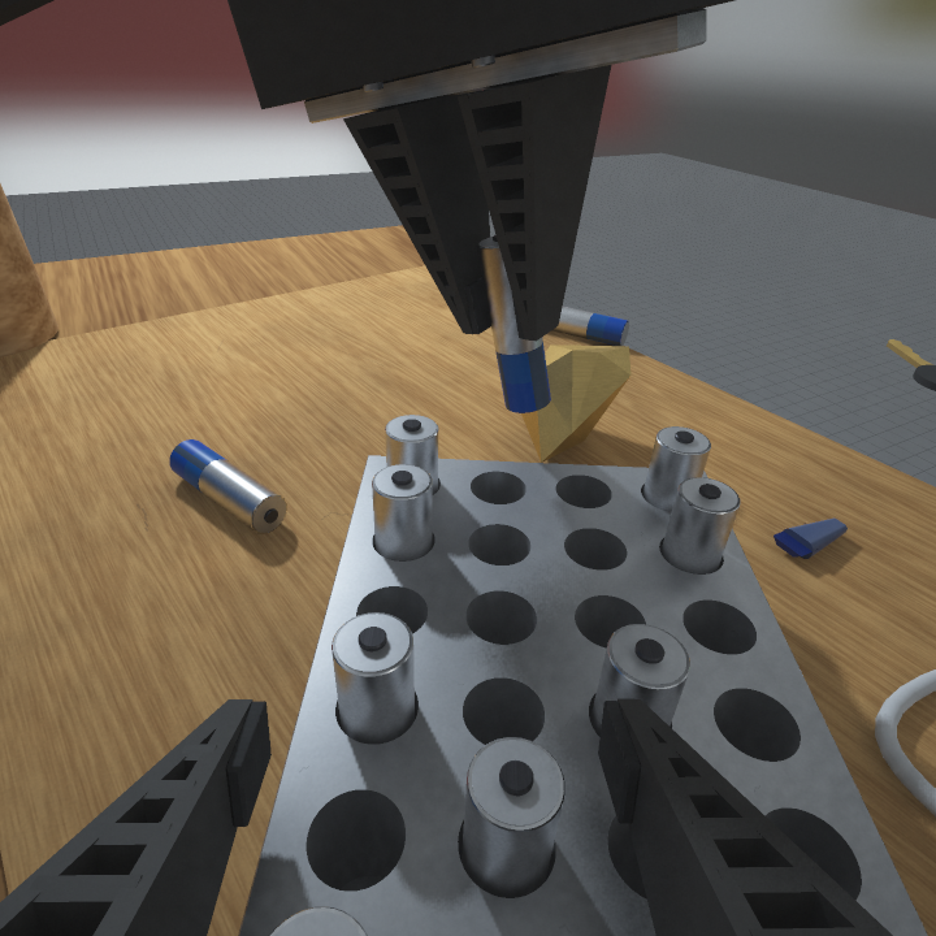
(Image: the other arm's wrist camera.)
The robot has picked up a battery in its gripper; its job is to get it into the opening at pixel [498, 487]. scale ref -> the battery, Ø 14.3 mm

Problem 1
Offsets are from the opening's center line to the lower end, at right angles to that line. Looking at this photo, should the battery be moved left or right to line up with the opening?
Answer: It should be moved left.
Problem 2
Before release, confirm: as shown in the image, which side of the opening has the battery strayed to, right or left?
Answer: Right
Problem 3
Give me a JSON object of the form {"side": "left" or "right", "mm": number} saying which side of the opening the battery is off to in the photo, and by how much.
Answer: {"side": "right", "mm": 7}
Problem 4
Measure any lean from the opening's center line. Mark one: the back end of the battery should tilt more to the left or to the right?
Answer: right
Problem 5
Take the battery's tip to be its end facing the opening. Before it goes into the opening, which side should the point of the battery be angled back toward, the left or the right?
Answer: It should be angled back toward the left.
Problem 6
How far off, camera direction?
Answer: 30 mm too far from the camera.
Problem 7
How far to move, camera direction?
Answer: 30 mm toward the camera.
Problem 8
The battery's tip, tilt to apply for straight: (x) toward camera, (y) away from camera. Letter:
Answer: y
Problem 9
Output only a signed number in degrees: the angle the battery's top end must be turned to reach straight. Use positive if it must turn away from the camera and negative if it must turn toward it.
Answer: -2
